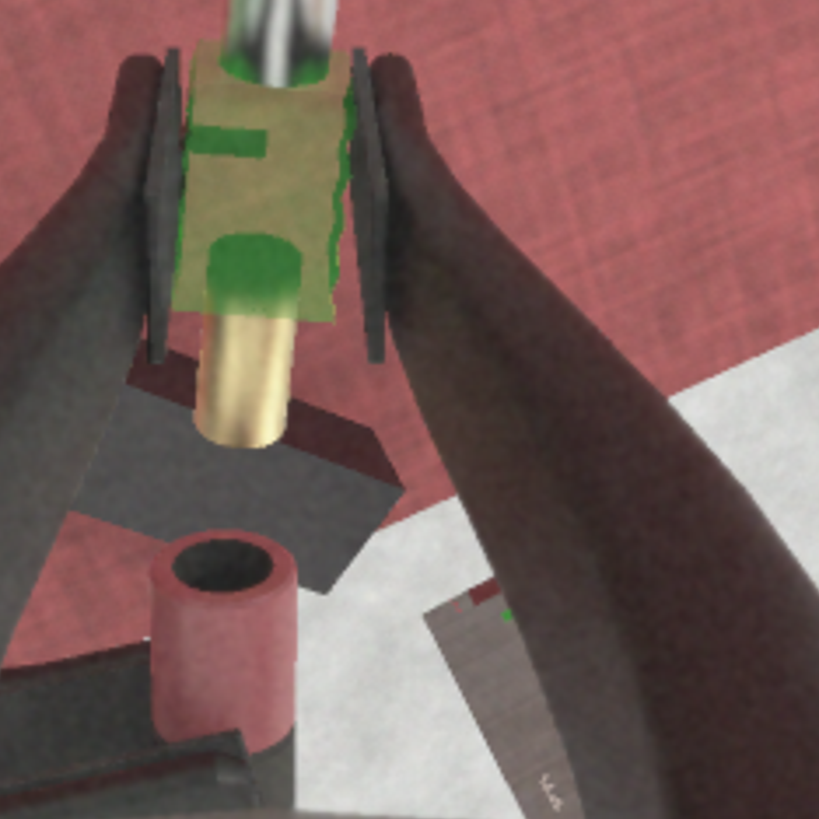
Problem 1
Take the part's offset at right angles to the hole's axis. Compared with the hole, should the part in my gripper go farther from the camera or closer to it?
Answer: It should go closer to the camera.
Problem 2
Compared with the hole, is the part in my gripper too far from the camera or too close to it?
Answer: It's too far from the camera.
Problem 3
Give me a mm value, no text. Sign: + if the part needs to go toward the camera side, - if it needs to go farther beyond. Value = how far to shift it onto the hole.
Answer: 7.4
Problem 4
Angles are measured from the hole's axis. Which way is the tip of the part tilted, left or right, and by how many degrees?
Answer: Left, 5 degrees
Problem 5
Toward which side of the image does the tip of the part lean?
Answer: Left
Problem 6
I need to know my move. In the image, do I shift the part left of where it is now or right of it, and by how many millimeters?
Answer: Left of it, 1.4 mm
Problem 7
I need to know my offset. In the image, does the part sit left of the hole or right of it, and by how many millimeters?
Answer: Right of it, 1.4 mm
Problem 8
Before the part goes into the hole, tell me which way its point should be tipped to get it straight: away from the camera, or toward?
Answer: Toward
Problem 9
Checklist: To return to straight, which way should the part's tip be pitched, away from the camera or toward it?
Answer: The tip should be pitched 4° toward the camera.
